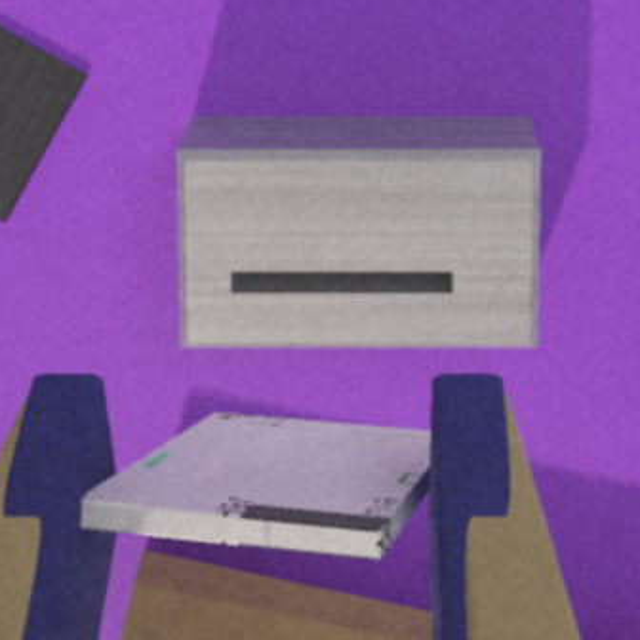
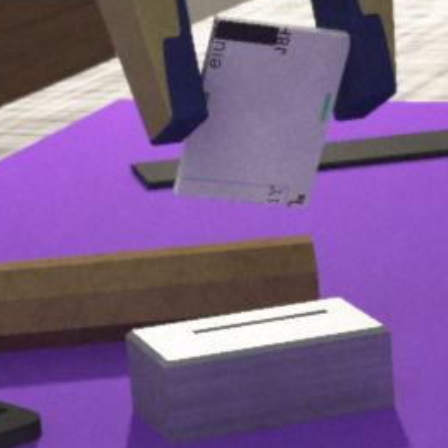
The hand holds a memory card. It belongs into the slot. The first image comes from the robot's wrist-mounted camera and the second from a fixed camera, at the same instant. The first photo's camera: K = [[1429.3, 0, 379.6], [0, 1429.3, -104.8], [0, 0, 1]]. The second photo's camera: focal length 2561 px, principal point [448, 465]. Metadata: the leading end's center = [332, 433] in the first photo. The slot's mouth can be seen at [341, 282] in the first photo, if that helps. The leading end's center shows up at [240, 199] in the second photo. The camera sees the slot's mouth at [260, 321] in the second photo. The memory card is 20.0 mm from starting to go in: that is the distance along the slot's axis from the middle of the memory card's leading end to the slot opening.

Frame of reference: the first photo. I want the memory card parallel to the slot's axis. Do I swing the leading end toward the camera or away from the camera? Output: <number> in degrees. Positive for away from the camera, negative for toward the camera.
-14

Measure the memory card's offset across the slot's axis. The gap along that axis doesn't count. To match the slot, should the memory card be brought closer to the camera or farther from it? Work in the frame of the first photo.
Closer

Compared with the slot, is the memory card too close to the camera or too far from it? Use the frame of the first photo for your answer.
Too far

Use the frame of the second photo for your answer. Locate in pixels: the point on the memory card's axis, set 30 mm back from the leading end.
[281, 36]

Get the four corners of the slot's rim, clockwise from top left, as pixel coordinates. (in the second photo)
[190, 330], [324, 309], [330, 312], [195, 334]

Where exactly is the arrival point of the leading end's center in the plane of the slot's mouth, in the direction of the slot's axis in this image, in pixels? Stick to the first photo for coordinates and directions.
[338, 343]

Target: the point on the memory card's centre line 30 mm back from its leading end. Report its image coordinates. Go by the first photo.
[232, 521]

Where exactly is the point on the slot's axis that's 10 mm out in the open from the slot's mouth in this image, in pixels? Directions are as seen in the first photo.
[339, 320]

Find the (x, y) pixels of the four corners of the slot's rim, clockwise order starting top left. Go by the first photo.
[230, 271], [453, 271], [452, 293], [230, 293]

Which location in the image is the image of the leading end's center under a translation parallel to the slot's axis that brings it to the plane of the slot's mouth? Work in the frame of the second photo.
[249, 311]

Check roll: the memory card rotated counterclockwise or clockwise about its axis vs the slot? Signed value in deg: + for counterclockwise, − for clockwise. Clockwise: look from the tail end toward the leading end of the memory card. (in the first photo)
0

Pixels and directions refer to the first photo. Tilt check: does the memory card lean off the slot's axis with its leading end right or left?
Right

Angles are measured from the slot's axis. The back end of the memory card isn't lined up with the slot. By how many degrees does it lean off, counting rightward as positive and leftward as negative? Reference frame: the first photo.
-14°

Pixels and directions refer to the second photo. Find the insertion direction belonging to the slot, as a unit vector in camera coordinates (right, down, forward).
[0.05, 0.94, 0.33]

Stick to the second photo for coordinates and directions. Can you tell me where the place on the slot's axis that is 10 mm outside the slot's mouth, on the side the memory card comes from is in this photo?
[256, 265]

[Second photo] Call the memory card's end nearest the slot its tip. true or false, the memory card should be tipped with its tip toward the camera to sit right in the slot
true

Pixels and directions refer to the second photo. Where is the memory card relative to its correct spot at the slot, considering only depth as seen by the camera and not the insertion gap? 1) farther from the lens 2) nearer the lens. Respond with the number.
1

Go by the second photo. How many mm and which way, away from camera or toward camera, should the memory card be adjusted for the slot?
6.8 mm toward the camera.
